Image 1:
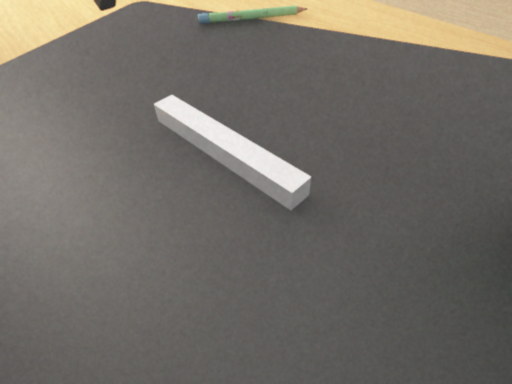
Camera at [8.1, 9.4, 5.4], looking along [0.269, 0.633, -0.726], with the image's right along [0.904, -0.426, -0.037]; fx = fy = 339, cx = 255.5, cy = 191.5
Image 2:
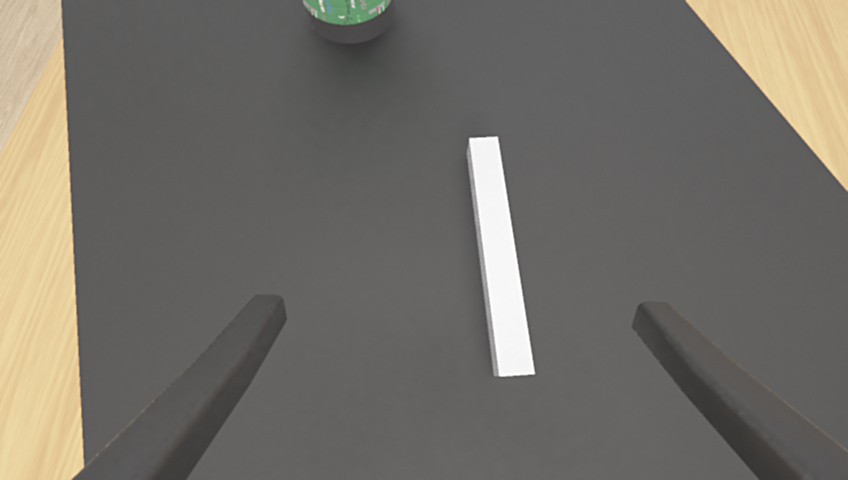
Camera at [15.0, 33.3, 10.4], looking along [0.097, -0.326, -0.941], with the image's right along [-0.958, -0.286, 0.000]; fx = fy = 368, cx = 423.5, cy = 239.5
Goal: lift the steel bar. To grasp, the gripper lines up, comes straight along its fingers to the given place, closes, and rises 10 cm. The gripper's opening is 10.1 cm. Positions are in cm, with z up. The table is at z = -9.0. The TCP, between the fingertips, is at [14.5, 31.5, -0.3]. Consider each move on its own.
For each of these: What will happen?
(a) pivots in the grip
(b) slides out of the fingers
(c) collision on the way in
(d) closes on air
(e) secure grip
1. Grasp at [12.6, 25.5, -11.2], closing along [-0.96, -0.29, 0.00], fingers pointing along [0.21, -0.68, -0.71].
c
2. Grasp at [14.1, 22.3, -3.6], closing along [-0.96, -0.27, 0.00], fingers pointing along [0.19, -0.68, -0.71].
d
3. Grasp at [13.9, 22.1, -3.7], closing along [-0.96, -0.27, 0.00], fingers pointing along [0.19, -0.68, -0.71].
d
